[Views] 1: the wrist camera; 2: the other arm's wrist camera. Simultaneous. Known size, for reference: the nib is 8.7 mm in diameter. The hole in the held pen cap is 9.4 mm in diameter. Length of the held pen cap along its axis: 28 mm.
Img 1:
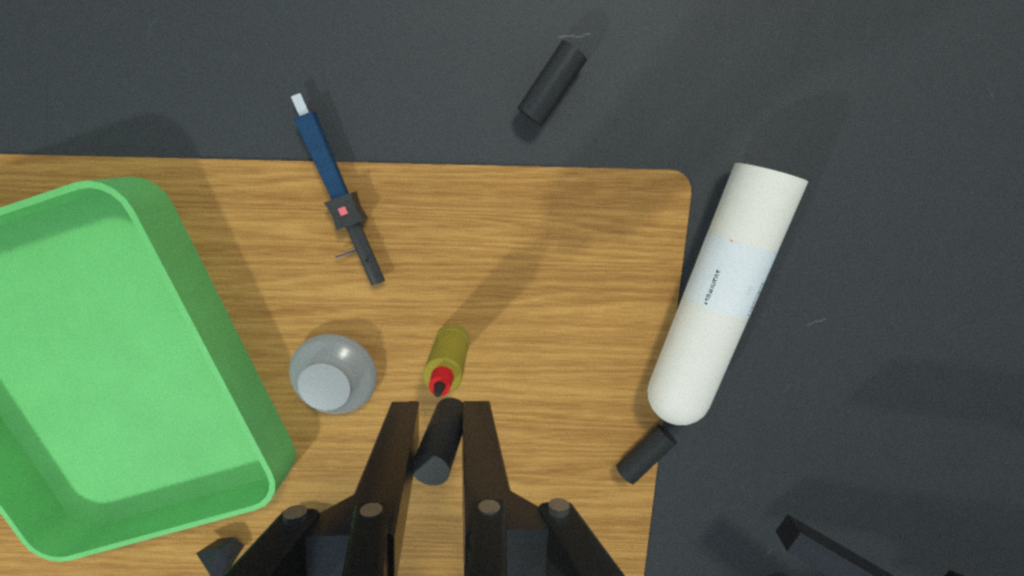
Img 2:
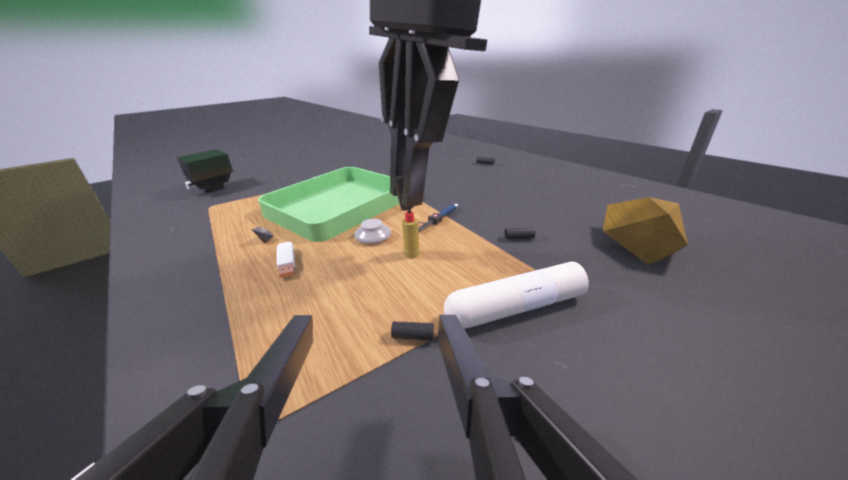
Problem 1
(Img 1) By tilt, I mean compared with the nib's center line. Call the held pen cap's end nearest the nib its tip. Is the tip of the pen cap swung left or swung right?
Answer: It's swung right.
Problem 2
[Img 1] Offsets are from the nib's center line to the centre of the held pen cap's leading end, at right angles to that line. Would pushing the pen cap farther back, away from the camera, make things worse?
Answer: Yes
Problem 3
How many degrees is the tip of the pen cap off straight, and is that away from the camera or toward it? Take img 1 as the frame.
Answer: 8°, toward the camera
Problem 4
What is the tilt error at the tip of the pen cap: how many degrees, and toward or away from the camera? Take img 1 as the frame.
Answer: 8° toward the camera
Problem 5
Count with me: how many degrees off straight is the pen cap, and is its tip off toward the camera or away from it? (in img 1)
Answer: 8 degrees, toward the camera.
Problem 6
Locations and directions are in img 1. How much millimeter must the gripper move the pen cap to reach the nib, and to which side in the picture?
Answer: 6.4 mm to the left
